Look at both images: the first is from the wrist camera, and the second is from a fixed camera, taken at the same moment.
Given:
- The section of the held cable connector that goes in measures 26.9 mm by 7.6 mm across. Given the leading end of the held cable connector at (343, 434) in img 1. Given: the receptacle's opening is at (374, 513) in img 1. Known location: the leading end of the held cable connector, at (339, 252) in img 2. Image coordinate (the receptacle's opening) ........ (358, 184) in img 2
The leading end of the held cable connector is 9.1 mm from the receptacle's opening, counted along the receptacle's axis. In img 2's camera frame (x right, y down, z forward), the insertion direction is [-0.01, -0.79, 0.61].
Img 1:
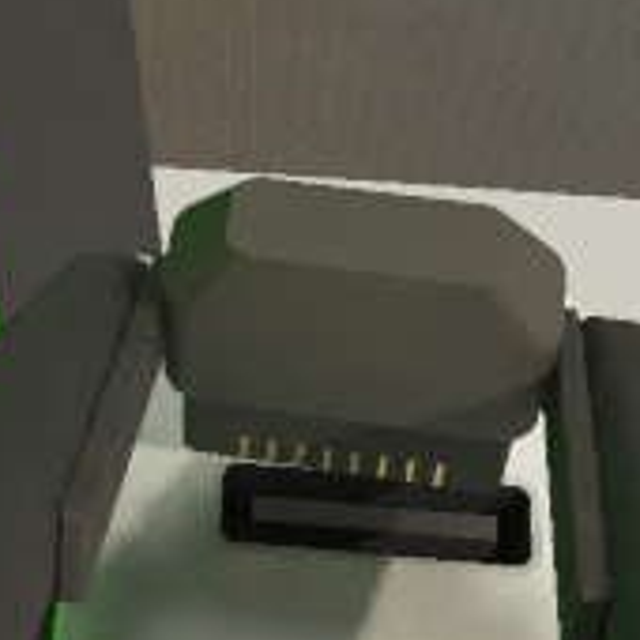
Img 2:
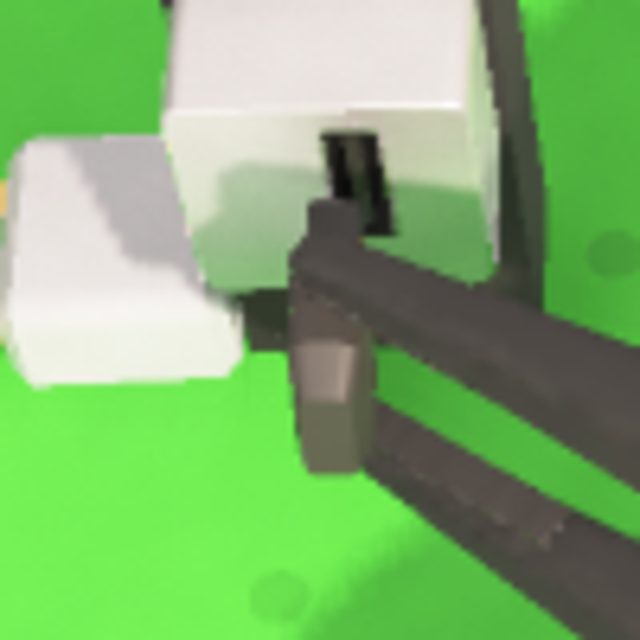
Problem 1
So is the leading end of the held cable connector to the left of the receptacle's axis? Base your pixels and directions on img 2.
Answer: yes

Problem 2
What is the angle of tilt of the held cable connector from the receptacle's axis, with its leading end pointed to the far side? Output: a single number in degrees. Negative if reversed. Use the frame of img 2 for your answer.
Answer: 0

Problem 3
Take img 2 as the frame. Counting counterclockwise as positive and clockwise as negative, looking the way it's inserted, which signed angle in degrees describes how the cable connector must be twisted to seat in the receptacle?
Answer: 4°

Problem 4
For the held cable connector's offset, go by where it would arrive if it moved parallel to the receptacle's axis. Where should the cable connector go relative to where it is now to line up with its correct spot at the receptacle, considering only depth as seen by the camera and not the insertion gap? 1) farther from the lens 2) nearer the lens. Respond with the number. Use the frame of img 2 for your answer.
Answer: 2

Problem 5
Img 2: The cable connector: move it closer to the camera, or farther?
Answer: Closer
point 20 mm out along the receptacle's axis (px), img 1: (392, 400)
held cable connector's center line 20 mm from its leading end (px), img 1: (359, 307)
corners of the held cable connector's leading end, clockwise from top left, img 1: (194, 374), (506, 417), (501, 496), (181, 450)
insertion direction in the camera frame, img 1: [0.05, 0.60, 0.80]
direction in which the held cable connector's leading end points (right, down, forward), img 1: [0.05, 0.60, 0.80]
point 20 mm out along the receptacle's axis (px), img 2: (351, 304)
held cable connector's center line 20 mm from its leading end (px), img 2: (332, 373)
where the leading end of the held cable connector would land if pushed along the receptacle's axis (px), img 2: (343, 198)
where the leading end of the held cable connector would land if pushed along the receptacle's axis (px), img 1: (337, 484)

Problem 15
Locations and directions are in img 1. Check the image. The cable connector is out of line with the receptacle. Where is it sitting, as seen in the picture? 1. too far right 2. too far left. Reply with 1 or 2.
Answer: 2

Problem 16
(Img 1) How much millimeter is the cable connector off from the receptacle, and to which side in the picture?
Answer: 3.6 mm to the left
